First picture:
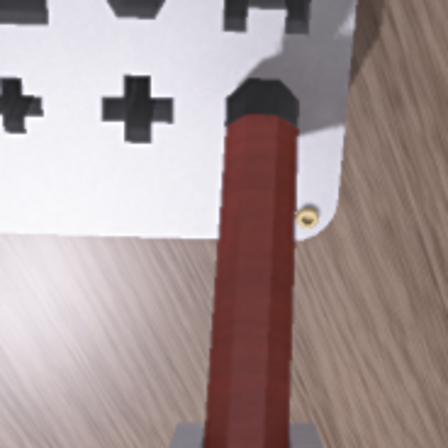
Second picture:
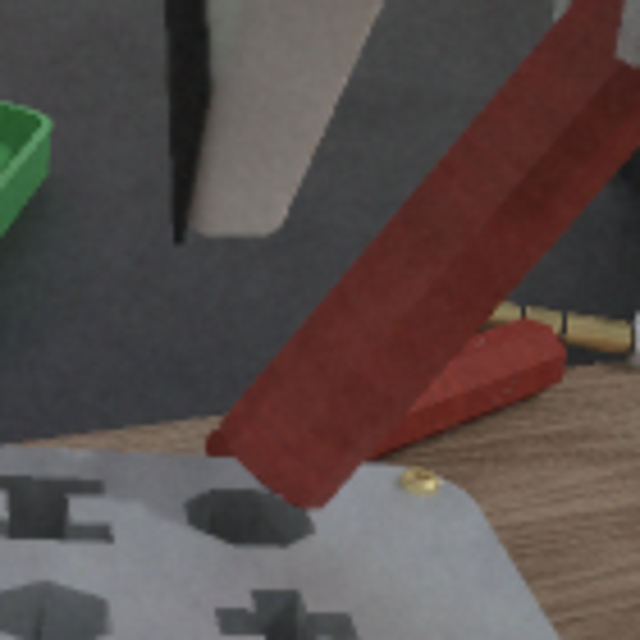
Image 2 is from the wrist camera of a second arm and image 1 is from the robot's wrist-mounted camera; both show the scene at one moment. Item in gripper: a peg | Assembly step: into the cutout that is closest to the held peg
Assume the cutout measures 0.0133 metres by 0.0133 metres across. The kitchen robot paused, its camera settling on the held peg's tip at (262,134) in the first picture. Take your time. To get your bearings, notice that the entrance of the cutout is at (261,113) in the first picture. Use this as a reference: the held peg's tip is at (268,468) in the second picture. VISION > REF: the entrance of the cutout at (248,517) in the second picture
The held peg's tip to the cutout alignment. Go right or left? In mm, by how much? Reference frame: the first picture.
0 mm

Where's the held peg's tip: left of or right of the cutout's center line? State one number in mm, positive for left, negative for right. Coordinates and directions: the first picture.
0

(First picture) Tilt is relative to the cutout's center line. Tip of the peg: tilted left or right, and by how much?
Right by 4°

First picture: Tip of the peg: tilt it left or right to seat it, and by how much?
Left by 4°

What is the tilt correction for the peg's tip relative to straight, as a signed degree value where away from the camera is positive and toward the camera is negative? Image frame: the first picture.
+32°

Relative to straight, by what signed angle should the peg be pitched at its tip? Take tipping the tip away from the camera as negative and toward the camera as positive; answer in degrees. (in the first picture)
-32°

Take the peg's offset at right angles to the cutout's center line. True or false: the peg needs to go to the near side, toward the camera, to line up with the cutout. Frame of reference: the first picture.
True

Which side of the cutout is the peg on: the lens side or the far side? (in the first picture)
the far side

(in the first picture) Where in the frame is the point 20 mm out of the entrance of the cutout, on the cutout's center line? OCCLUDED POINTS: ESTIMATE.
(263,162)

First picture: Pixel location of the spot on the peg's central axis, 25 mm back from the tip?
(255,261)

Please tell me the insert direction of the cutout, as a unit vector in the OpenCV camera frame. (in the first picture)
[0.00, -0.54, 0.84]

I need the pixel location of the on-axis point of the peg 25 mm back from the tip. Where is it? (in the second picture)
(423,287)

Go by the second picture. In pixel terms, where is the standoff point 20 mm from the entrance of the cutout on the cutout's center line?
(270,339)

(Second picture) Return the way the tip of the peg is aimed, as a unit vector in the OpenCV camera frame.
[-0.60, 0.76, 0.25]

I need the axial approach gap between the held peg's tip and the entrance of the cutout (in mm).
6

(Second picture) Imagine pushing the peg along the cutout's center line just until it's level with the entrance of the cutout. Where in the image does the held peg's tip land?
(262,517)

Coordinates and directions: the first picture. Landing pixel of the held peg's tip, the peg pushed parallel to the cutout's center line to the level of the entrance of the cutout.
(261,121)
